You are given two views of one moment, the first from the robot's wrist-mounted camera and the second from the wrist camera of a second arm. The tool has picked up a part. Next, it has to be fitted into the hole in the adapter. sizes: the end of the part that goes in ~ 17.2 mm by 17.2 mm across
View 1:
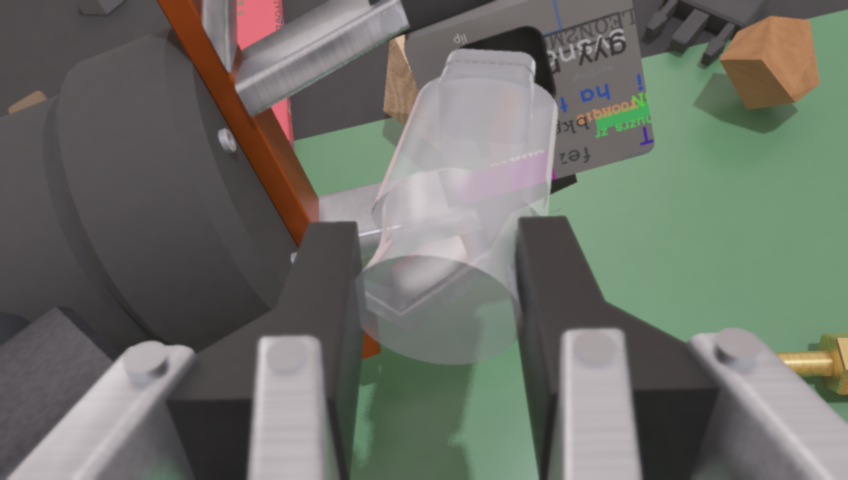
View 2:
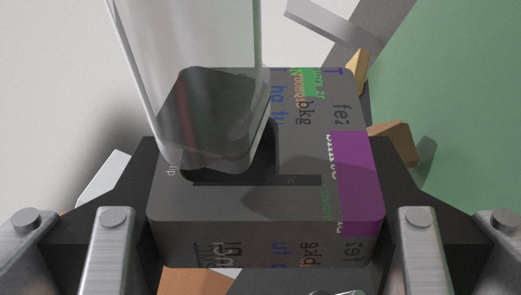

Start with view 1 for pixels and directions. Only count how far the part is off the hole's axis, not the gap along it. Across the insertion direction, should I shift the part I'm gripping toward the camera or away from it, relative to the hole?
I should shift it away from the camera.
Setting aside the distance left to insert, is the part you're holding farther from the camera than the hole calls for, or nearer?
Nearer
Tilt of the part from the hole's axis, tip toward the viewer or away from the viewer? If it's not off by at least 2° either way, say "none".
none
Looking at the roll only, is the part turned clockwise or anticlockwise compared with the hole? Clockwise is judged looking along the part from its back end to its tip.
clockwise
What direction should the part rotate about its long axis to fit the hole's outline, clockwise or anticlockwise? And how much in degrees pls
17° anticlockwise
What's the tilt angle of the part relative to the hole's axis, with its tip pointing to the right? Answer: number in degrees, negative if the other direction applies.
+11
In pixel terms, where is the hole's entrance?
[505, 77]
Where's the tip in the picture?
[490, 88]
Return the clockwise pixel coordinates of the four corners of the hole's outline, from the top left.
[451, 51], [537, 23], [556, 102], [476, 126]
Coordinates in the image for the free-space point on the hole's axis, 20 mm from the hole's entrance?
[514, 122]
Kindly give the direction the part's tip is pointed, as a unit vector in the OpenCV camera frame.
[0.18, -0.65, 0.74]
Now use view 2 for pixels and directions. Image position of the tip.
[216, 129]
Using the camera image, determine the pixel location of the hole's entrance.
[231, 146]
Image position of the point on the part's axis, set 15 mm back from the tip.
[206, 73]
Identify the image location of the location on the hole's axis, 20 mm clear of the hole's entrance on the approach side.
[224, 63]
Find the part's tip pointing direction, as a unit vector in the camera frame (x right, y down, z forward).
[0.00, 0.55, 0.84]
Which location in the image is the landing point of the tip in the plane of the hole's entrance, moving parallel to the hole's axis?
[219, 157]
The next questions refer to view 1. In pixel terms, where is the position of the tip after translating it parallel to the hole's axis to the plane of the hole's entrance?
[488, 72]
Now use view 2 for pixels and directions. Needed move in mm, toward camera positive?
-2.9 mm
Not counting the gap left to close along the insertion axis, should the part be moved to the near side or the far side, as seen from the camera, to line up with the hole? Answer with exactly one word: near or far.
far
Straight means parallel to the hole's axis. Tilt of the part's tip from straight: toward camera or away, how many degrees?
Away, 11°
